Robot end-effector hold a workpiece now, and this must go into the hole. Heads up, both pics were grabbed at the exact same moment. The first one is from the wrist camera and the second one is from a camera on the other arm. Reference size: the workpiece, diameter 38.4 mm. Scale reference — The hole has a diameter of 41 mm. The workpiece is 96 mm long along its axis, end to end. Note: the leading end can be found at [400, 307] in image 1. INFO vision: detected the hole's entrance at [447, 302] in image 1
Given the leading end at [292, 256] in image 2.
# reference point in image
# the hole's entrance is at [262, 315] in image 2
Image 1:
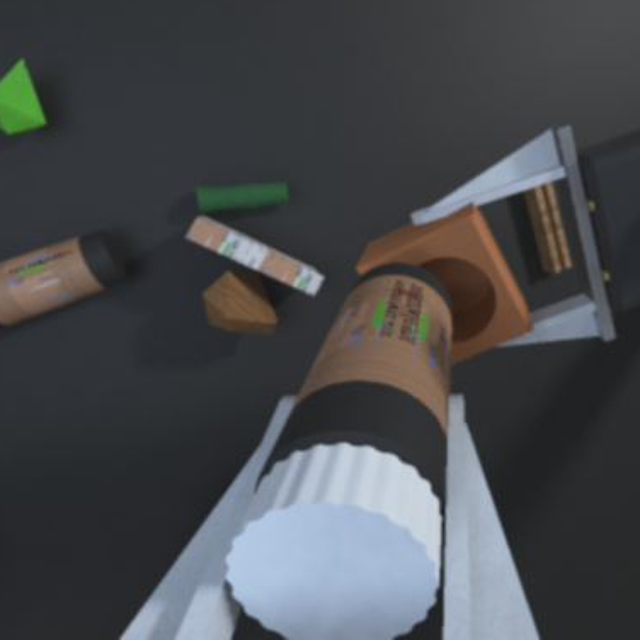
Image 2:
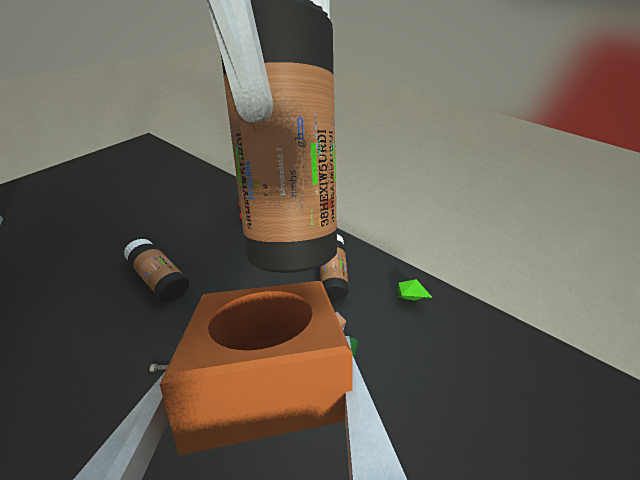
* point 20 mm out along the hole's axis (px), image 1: [446, 327]
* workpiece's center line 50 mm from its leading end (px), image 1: [377, 398]
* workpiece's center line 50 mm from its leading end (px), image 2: [283, 132]
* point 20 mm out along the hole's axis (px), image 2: [256, 270]
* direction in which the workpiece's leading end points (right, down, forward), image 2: [0.04, 0.95, 0.30]
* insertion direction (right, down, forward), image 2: [0.04, 0.95, 0.30]
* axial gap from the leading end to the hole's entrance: 20 mm
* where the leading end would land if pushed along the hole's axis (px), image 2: [295, 297]
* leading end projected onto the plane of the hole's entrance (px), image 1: [406, 284]

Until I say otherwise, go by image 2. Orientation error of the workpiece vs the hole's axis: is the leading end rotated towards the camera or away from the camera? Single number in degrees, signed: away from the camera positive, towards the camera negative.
0

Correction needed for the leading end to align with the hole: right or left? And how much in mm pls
left, 15 mm

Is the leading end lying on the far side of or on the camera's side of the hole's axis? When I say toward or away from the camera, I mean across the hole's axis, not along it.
far side

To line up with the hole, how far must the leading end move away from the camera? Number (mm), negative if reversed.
-11
